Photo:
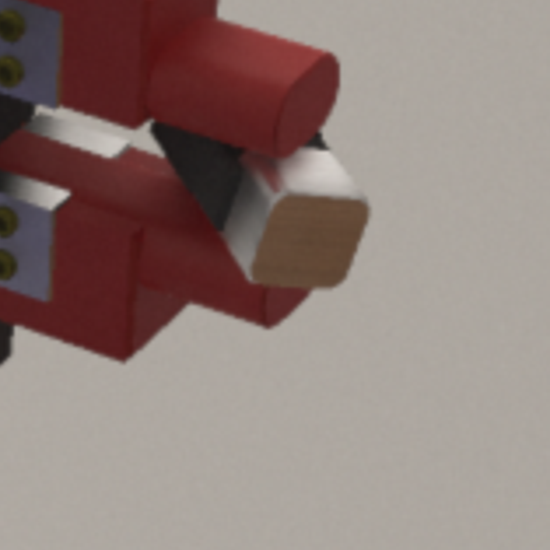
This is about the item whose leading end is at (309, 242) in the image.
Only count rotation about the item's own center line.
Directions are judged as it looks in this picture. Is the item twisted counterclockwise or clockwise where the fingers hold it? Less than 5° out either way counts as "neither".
clockwise

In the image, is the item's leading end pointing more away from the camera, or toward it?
toward

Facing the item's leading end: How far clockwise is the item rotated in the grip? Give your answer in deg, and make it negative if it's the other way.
15
